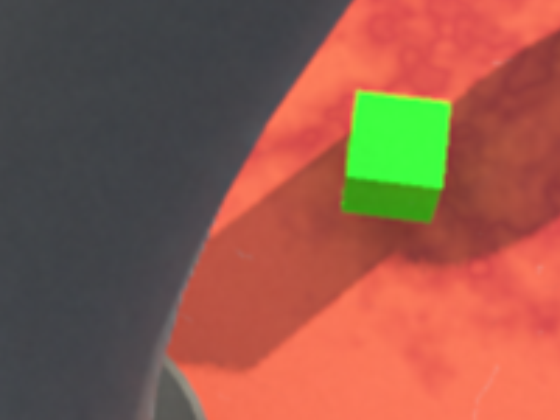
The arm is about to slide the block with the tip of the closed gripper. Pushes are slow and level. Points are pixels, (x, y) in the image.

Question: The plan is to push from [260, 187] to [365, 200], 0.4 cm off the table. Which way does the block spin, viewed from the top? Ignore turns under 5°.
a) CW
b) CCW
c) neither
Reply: b
